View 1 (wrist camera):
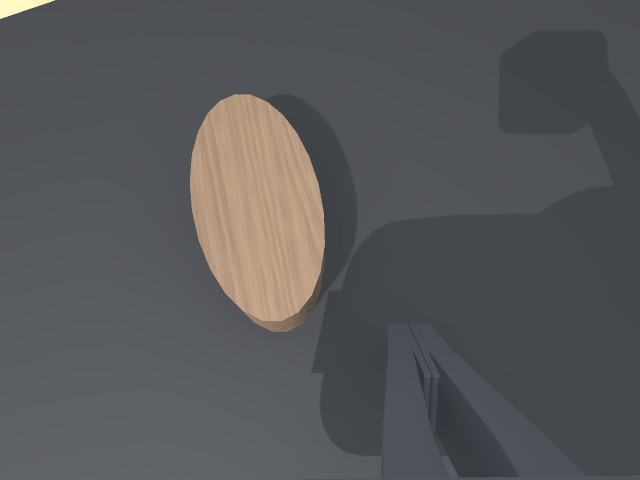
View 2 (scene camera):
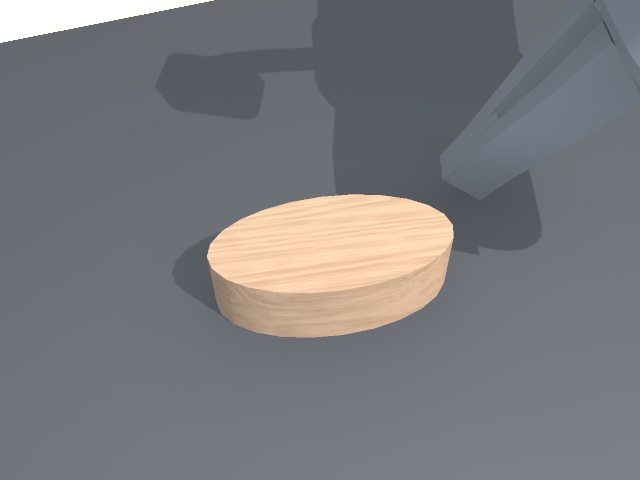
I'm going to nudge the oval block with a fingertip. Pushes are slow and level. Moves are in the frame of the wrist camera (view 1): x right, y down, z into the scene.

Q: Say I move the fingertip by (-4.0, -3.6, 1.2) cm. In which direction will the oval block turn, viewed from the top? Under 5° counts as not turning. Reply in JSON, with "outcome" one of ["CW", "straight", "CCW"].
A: {"outcome": "CW"}
